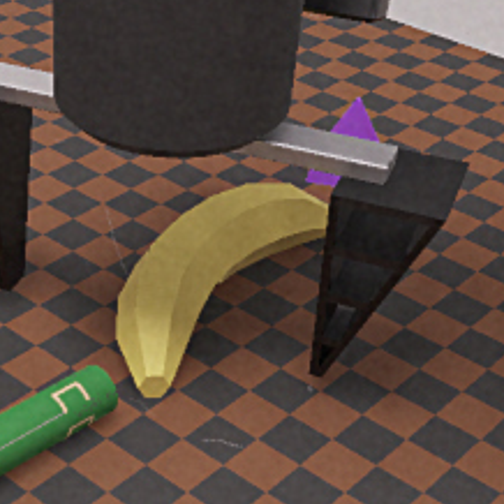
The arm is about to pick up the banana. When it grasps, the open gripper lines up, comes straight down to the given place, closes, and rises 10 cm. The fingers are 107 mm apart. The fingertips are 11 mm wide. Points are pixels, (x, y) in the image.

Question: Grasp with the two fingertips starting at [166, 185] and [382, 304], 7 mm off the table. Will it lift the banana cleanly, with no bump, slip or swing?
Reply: Yes
